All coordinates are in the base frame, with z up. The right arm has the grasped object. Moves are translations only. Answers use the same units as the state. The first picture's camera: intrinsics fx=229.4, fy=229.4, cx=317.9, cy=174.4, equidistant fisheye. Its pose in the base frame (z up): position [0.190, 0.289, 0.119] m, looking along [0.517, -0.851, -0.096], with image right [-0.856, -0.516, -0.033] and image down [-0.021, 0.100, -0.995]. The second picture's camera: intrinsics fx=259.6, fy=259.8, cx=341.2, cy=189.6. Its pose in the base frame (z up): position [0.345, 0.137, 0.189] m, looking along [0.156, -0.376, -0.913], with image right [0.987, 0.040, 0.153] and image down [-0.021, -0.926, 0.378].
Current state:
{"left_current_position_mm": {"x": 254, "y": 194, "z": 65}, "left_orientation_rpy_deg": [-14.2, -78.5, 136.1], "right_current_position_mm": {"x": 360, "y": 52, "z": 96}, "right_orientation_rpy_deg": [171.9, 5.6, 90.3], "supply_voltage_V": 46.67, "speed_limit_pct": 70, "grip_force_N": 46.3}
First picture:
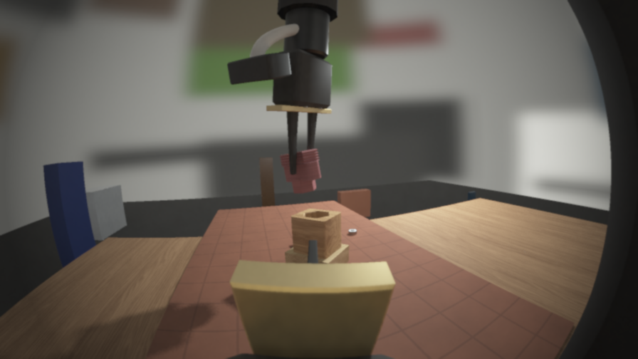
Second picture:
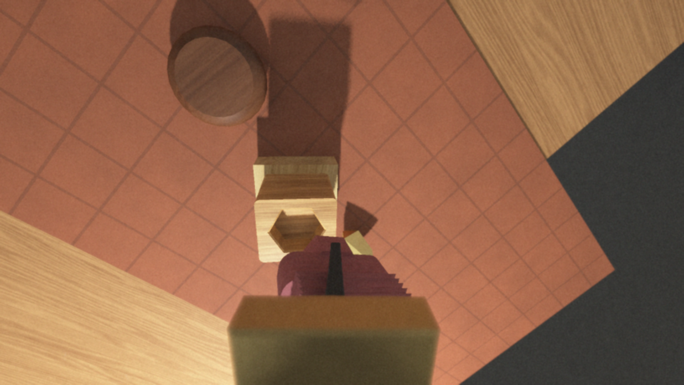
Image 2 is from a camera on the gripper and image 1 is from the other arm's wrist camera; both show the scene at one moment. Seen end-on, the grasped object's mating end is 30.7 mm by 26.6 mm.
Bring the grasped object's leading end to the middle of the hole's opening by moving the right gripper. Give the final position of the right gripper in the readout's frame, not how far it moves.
{"x": 345, "y": 51, "z": 66}
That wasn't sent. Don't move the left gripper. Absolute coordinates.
{"x": 254, "y": 194, "z": 65}
